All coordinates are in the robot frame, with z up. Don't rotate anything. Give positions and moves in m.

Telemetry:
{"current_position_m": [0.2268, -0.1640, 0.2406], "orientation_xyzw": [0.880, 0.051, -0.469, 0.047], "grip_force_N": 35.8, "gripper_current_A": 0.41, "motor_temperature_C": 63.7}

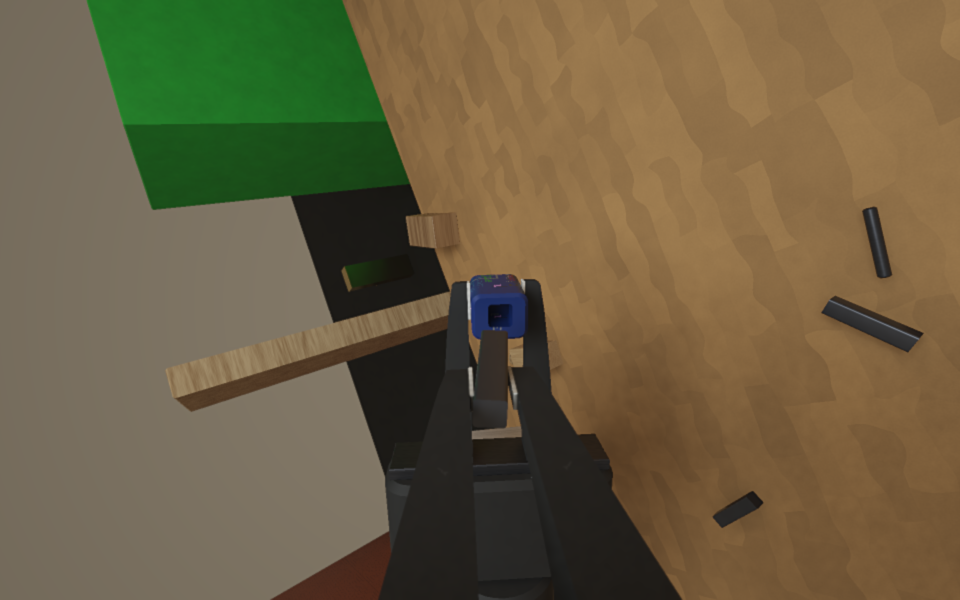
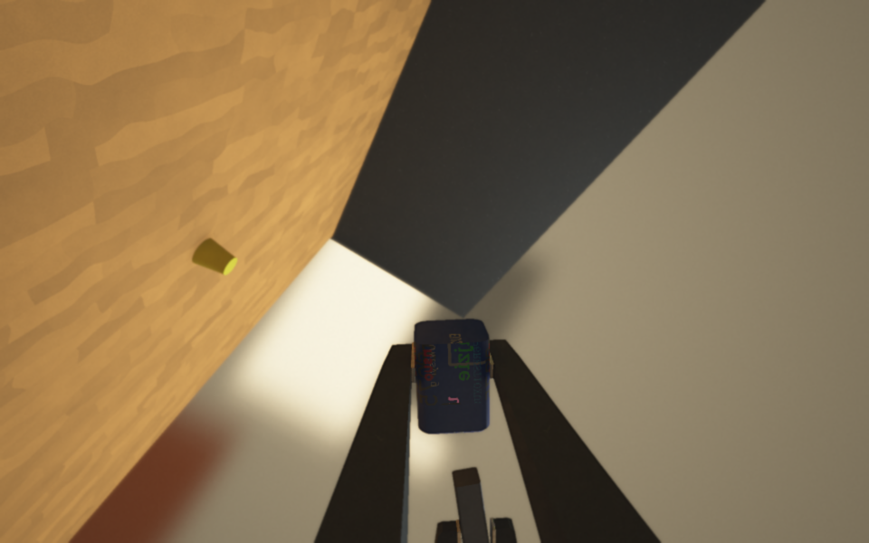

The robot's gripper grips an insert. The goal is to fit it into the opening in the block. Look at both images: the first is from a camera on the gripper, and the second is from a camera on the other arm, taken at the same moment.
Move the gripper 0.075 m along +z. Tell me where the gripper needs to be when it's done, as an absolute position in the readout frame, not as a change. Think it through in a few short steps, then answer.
Now at [0.2268, -0.1640, 0.2406]
Move by [0.0000, 0.0000, 0.0750]
x: 0.2268 + 0.0000 = 0.2268
y: -0.1640 + 0.0000 = -0.1640
z: 0.2406 + 0.0750 = 0.3156
Answer: [0.2268, -0.1640, 0.3156]
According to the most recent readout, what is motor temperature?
63.7 C
